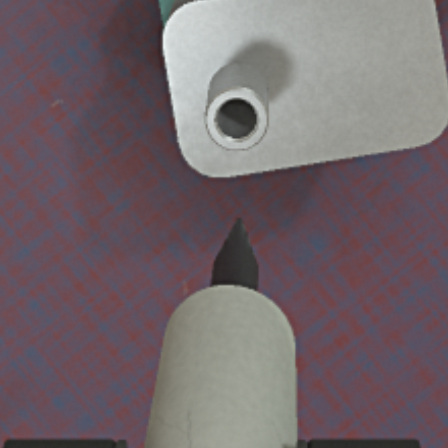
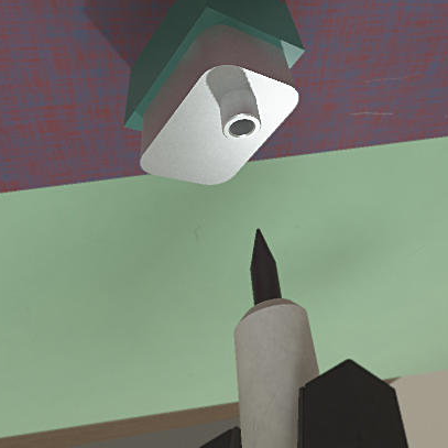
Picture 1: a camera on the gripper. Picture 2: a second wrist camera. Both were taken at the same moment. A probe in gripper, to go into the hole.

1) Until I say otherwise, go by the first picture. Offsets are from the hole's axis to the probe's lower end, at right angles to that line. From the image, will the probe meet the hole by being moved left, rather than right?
Yes
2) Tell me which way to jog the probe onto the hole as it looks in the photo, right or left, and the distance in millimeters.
Left, 1.1 millimeters
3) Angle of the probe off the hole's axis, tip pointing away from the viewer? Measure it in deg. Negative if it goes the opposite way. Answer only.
-3.9
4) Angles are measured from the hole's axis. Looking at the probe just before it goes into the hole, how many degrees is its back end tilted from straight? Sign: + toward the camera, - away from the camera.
-3.9°
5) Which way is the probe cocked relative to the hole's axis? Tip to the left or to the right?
Right
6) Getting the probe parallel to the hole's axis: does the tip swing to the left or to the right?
Left
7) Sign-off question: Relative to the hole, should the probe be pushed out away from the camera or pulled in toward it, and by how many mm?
Out away from the camera, 1.0 mm
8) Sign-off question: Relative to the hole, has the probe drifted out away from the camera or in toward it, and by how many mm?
In toward the camera, 1.0 mm
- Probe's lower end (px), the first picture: (239, 220)
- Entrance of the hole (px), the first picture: (236, 120)
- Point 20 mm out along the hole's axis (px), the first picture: (232, 192)
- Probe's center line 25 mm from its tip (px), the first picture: (224, 404)
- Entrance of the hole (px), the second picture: (242, 128)
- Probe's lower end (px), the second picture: (258, 229)
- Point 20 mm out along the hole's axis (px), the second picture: (253, 194)
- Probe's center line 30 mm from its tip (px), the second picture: (282, 402)
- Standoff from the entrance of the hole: 27.6 mm
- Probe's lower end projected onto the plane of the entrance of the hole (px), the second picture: (241, 132)
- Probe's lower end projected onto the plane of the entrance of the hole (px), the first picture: (243, 114)
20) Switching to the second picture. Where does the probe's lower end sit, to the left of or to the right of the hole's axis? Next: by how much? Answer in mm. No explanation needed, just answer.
Left, 0.2 mm
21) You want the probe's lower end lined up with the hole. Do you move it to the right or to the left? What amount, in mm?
Right, 0.2 mm
